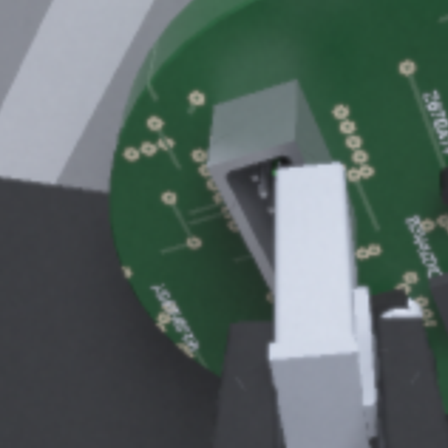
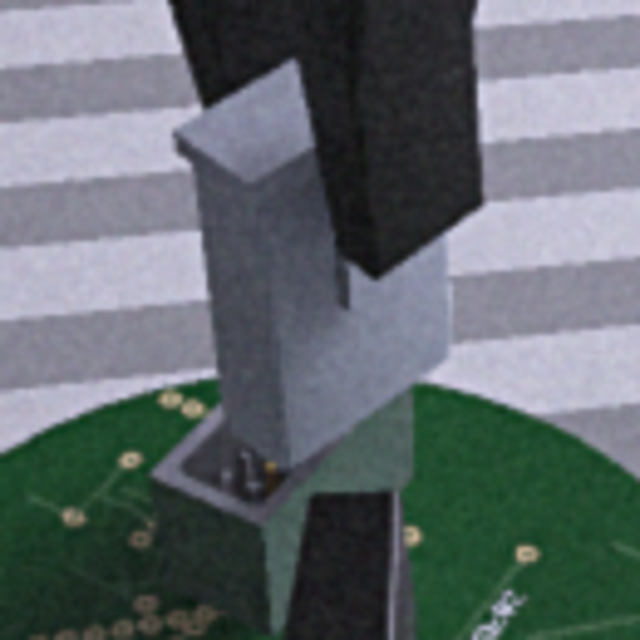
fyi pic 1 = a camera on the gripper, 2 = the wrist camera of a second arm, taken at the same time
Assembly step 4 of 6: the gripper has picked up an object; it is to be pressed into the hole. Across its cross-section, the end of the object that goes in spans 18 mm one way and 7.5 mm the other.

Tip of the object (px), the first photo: (317, 226)
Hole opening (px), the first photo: (284, 223)
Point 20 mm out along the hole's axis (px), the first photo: (280, 339)
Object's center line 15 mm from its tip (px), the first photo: (320, 318)
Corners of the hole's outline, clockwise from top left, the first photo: (222, 172), (288, 153), (342, 270), (281, 287)
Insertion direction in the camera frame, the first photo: [0.01, -0.65, 0.76]
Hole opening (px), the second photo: (283, 418)
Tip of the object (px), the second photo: (339, 391)
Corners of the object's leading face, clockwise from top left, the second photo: (220, 426), (390, 311), (454, 357), (285, 476)
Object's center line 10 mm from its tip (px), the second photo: (332, 298)
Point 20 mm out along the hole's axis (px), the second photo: (269, 224)
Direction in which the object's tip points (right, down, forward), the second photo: [-0.02, 0.70, 0.72]
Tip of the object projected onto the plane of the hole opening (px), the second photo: (341, 429)
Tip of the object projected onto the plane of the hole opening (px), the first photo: (317, 204)
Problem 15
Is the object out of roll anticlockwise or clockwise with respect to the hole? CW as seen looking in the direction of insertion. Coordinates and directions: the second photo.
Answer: Clockwise
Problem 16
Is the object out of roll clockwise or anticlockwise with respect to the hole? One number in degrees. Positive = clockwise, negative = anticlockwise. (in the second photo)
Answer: 14
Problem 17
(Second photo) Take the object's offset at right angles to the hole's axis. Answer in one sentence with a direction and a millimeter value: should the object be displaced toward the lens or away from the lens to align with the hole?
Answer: It should be displaced 1.7 mm away from the lens.
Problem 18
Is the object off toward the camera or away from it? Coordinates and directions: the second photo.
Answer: toward
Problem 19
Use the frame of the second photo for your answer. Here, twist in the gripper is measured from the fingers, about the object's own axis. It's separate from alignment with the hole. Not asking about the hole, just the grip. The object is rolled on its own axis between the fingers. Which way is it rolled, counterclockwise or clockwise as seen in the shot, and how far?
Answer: Counterclockwise, 4°
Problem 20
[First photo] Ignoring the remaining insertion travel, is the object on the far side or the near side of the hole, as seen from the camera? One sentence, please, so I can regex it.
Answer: It is on the near side.
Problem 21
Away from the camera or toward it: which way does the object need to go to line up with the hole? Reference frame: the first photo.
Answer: away
